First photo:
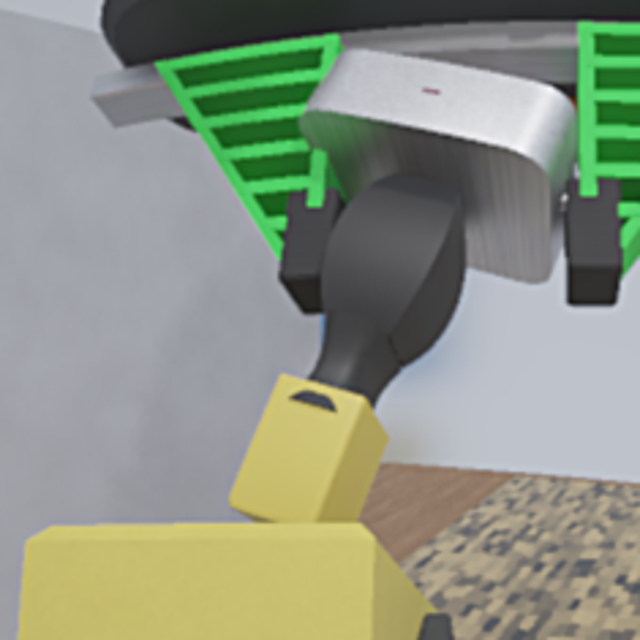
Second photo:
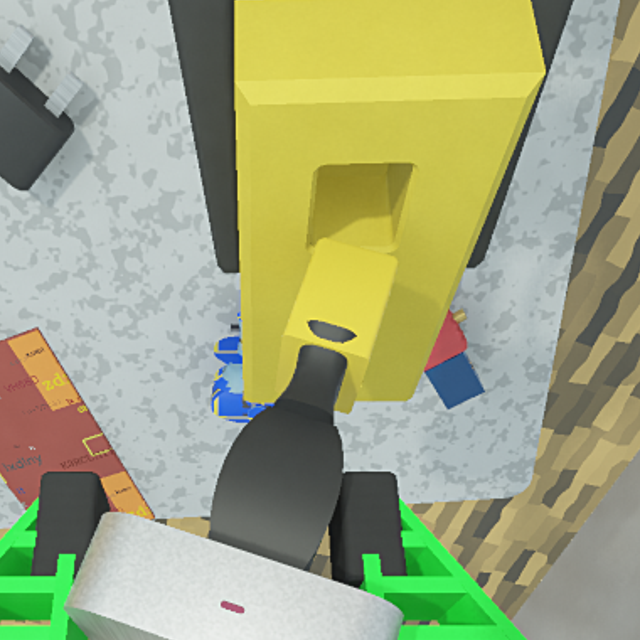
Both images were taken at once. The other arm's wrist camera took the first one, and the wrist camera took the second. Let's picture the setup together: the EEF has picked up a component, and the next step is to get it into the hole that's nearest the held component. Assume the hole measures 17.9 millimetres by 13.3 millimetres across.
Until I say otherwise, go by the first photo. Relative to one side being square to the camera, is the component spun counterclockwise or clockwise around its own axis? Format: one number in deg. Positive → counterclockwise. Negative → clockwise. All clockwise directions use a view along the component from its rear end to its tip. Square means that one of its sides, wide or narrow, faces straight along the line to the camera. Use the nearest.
-21.1
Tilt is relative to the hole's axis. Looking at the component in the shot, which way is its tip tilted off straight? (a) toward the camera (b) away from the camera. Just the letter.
b
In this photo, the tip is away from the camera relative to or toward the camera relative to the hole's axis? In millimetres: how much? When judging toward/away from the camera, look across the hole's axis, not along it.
9.1 mm away
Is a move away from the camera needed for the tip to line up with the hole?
no
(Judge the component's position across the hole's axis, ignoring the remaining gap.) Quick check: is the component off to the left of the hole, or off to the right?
It's off to the right.
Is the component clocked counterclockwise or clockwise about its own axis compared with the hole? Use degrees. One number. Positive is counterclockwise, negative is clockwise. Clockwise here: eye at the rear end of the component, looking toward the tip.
-2.5
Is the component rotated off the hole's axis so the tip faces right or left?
left
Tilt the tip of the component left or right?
Right
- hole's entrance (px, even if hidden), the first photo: (261, 558)
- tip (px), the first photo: (287, 532)
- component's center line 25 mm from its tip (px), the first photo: (355, 364)
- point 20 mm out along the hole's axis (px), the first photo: (274, 403)
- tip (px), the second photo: (350, 280)
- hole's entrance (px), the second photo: (358, 212)
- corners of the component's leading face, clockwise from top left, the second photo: (321, 236), (399, 257), (377, 320), (308, 300)
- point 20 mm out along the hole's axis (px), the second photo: (367, 326)
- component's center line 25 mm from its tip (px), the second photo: (305, 414)
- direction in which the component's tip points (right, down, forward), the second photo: [0.33, -0.87, 0.36]
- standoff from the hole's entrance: 5.3 mm
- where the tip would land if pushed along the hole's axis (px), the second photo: (349, 253)
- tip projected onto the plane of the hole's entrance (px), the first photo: (285, 570)
